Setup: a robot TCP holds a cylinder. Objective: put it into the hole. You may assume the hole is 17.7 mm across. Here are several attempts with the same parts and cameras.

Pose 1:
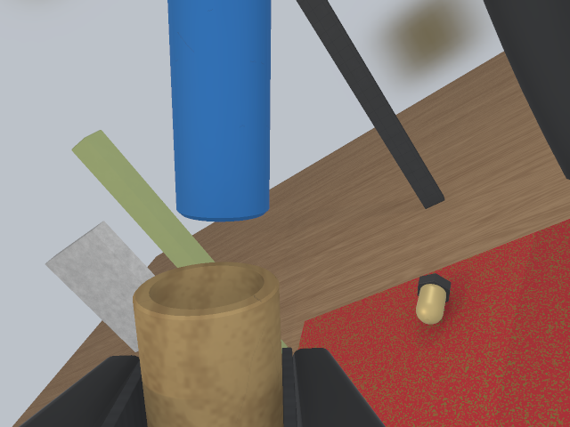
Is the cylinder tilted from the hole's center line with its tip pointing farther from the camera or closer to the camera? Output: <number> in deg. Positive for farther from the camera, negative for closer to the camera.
1

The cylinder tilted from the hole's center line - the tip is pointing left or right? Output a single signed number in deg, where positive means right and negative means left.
-3

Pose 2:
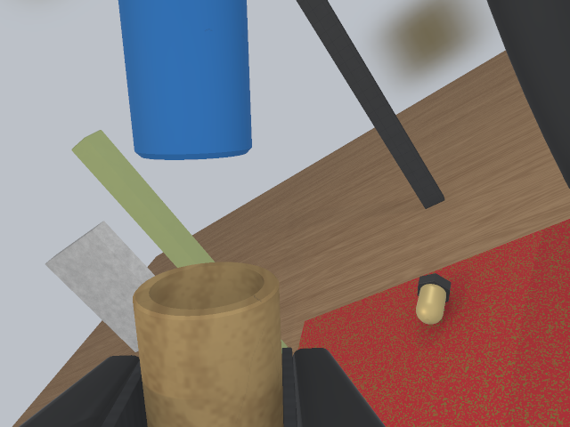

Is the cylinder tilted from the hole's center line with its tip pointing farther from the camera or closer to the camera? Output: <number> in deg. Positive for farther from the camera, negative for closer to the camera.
2

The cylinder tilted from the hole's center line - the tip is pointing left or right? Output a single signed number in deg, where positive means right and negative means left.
0

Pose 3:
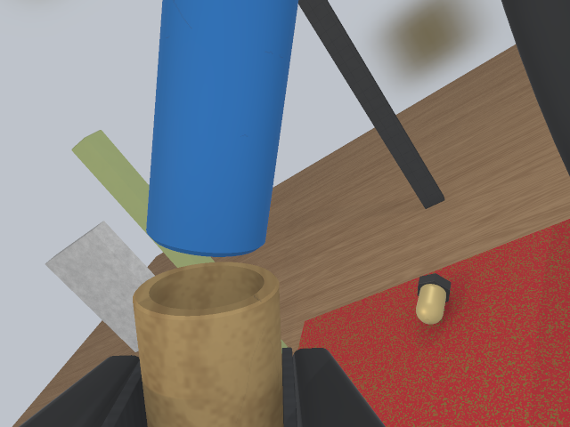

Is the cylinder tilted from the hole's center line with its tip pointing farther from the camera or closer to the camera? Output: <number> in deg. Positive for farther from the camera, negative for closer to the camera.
2

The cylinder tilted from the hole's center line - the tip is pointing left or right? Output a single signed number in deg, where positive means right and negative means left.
-10

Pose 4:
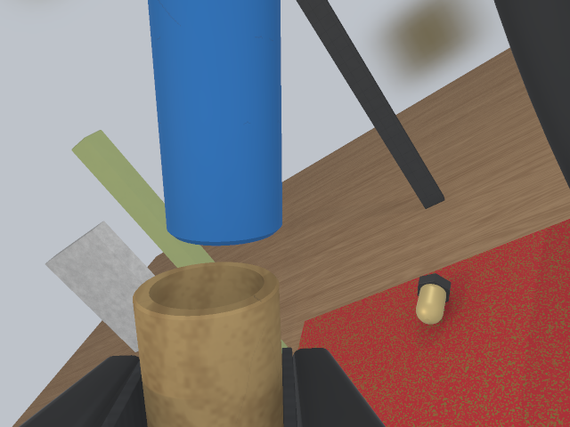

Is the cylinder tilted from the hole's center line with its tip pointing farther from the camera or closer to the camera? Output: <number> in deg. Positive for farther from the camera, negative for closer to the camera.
2

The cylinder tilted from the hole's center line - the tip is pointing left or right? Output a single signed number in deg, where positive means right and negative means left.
-1

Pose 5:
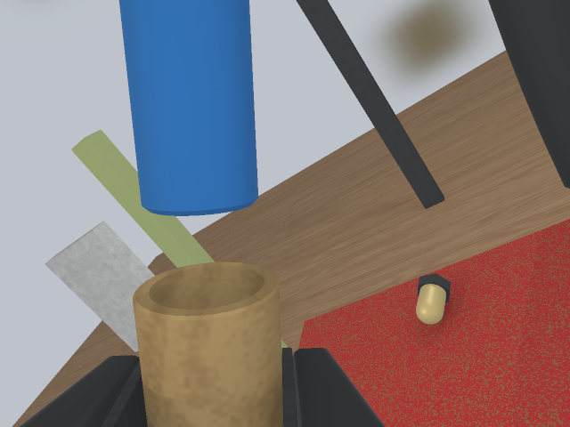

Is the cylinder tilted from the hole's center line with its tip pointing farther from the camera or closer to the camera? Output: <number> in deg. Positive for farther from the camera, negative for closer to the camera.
0

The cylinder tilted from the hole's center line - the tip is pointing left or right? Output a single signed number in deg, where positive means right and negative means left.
0

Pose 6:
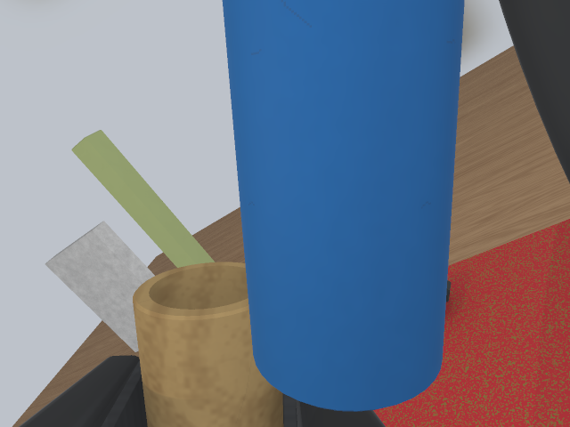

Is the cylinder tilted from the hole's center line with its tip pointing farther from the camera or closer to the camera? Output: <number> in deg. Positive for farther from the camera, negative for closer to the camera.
4

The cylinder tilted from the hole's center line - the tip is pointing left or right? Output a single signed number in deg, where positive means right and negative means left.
2

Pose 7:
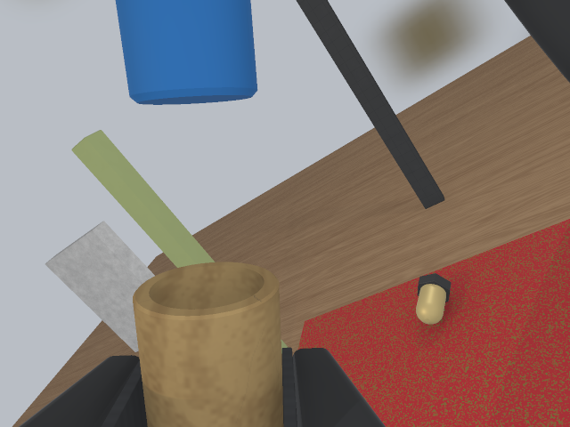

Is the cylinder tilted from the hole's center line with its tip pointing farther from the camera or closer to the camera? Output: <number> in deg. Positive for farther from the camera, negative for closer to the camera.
0

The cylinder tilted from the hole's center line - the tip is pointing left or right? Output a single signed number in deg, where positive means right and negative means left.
2

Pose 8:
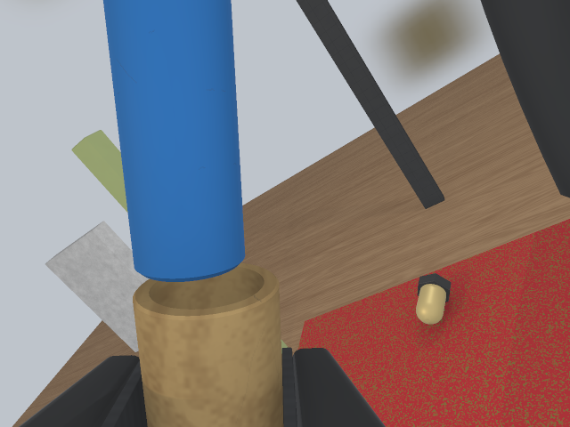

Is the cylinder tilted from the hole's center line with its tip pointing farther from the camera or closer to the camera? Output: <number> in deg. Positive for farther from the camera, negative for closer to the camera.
0

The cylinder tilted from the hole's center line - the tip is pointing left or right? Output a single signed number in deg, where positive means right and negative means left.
0
